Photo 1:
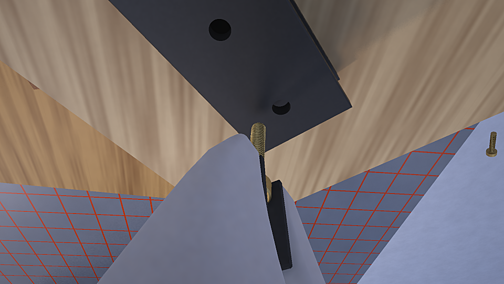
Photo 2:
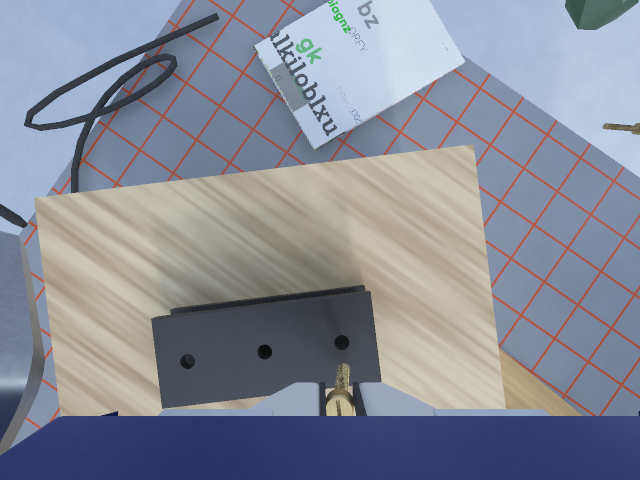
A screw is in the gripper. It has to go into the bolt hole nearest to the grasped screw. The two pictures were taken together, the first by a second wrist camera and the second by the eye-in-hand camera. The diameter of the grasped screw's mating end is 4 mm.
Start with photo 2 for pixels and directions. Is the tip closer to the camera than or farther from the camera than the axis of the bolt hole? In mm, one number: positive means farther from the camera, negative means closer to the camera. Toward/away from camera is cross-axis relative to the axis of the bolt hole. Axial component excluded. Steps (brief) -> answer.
Photo 2: tip at (343, 368), bolt hole at (341, 342)
Photo 1: tip at (258, 128), bolt hole at (281, 107)
Let g be the gap along the axis, d the offset away from photo 2's camera, and s the offset to the right in photo 2
s ≈ -1.1 mm
In photo 2 it looks 8.2 mm out along the axis: 0.3 g + 0.95 d + 0.01 s = 8.2
In photo 1 it looks 4.5 mm out along the axis: 0.59 g + 0.38 d + 0.71 s = 4.5
Solving: g = 4.2 mm, d = 7.3 mm
Final answer: +7.3
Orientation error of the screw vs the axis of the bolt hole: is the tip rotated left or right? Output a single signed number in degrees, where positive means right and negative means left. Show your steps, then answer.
Tip at (343, 368)
20 mm back along its center line: (340, 399)
If it were straight, that would be at (348, 396)
The difference has a component of 9.1 px left
At about 3.67 px/mm, that's 9.1 / 3.67 = 2.5 mm
Its back end leans asin(2.5 / 20) = 7° that way, so its tip points right
Final answer: +7
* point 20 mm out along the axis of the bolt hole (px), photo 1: (289, 158)
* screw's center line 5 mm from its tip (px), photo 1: (257, 138)
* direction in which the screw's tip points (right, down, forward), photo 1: [0.06, -0.60, 0.80]
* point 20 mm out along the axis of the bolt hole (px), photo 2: (346, 363)
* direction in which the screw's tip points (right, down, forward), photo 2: [0.12, -0.04, 0.99]
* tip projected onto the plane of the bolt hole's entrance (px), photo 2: (342, 364)
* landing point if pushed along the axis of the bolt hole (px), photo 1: (258, 118)
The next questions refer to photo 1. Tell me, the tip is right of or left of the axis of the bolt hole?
left
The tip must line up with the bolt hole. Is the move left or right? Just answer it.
right
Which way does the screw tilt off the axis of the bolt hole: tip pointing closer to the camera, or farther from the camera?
farther
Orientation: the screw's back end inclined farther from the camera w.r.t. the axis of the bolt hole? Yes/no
no
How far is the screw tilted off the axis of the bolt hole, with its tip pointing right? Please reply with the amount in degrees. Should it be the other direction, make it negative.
+4
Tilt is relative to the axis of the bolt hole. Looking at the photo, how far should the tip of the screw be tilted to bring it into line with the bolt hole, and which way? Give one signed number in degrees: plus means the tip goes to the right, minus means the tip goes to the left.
-4°
